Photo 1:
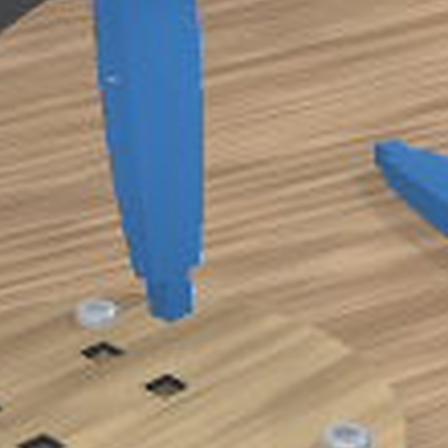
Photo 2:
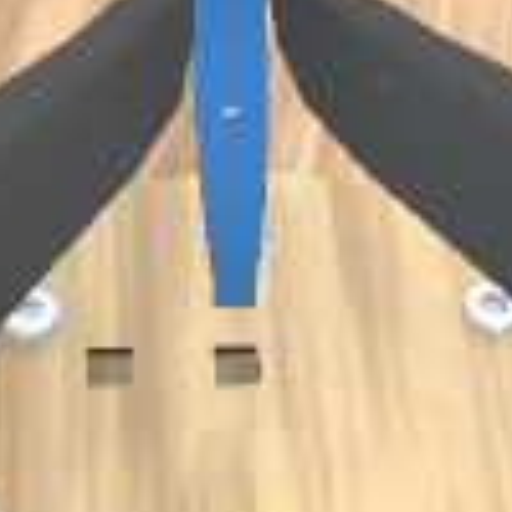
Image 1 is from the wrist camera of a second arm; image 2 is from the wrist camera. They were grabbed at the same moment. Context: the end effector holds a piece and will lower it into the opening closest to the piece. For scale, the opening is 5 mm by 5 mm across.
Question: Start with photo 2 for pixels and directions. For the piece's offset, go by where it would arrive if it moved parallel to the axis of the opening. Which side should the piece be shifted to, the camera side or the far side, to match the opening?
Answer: The camera side, 2 mm.

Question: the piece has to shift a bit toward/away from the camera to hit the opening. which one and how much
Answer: toward, 2 mm

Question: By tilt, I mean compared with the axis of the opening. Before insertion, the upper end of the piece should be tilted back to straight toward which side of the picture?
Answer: Right

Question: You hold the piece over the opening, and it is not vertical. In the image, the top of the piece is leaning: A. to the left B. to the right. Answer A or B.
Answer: A

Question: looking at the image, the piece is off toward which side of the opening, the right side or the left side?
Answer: the left side

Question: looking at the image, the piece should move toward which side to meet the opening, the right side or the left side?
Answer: the right side

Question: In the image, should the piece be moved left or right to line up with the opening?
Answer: Right
